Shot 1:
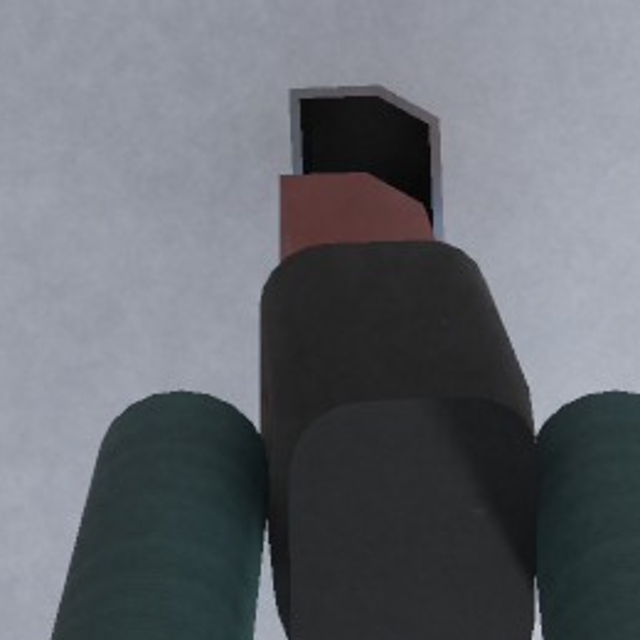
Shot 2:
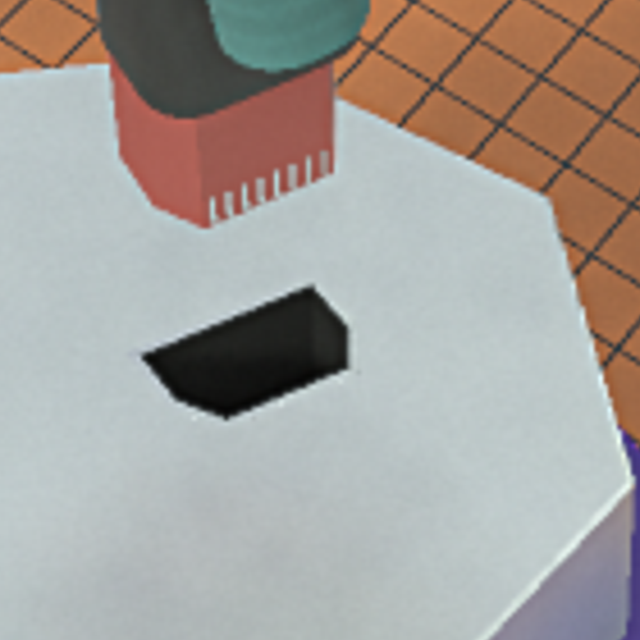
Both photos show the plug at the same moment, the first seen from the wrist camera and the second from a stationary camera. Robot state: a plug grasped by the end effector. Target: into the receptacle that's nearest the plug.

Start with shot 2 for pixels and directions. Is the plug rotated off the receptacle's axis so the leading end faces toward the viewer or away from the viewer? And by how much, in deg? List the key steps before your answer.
Leading end at [240, 161]
10 mm back along its center line: [234, 89]
If it were straight, that would be at [237, 78]
The difference has a component of 10.1 px toward the viewer
At about 7.23 px/mm, that's 10.1 / 7.23 = 1.4 mm
Its tail end leans asin(1.4 / 10) = 8° that way, so its leading end points away from the viewer
Answer: Away, 8°
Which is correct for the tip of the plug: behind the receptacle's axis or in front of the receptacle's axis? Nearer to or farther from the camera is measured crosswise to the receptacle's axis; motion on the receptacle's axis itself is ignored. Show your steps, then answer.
Shot 2: leading end at [240, 161], receptacle at [256, 356]
Shot 1: leading end at [351, 284], receptacle at [368, 198]
Let g be the gap along the axis, d the offset away from shot 2's camera, and s the offset to the right in shot 2
s ≈ -0.9 mm
In shot 2 it looks 17.9 mm out along the axis: 0.71 g + 0.71 d = 17.9
In shot 1 it looks -1.0 mm across the axis (right is positive): -0.92 d + 0.4 s = -1.0
Solving: g = 24.5 mm, d = 0.7 mm
Answer: Behind
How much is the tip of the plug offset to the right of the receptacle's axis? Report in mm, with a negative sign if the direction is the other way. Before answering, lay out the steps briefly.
Leading end at [240, 161], receptacle at [256, 356]
Gap along the axis ≈ 24.6 mm
Pushed straight in, it lands at [246, 352]
Its miss has a component of 9.8 px to the left
Scale that way ≈ 10.48 px/mm
Offset = 9.8 / 10.48 = 0.9 mm
Answer: -0.9
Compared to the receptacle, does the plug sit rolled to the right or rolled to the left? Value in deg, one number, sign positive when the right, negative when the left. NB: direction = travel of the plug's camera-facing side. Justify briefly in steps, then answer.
Across its leading end, its midline runs from [148, 200] to [330, 121]
Matched to the receptacle, that would run from [150, 203] to [328, 119]
So it's rolled about 2° to the left
Answer: -2
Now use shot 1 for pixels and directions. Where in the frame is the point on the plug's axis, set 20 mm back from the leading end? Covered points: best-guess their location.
[376, 390]
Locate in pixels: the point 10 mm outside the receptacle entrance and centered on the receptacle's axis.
[366, 227]
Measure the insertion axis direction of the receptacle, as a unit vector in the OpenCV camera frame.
[-0.01, -0.12, 0.99]
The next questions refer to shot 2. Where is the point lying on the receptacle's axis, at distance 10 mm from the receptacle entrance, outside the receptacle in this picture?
[254, 281]
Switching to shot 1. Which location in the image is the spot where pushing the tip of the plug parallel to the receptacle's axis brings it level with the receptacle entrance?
[357, 204]
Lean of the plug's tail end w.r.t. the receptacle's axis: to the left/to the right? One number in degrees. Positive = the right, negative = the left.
6
